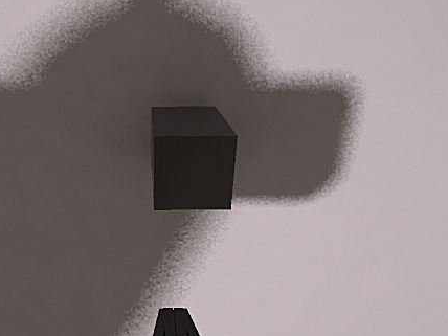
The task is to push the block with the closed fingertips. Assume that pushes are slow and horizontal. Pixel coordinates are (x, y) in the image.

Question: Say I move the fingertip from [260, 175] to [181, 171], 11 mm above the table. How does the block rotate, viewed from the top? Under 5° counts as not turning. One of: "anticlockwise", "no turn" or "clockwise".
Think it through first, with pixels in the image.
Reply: In the image, it goes mostly left.
The center of mass is at [187, 153]. Projected to the push's height, it's at [184, 144].
The push's line passes below the center of mass.
Pushing left, below the center of mass, turns it clockwise.
Answer: clockwise
